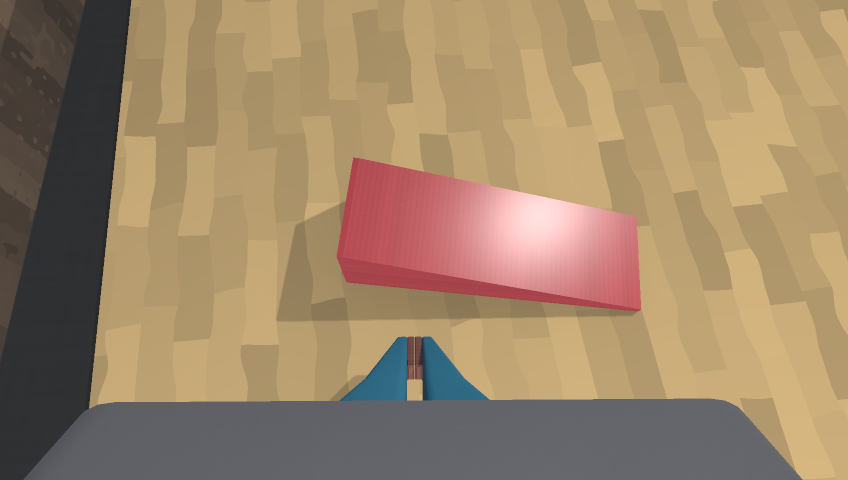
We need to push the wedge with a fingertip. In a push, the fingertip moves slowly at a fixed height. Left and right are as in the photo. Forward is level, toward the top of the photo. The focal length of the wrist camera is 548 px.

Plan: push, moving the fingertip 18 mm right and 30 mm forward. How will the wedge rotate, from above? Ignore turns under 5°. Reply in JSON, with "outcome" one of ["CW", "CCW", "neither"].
{"outcome": "CCW"}

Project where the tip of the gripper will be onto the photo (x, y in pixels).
(469, 252)
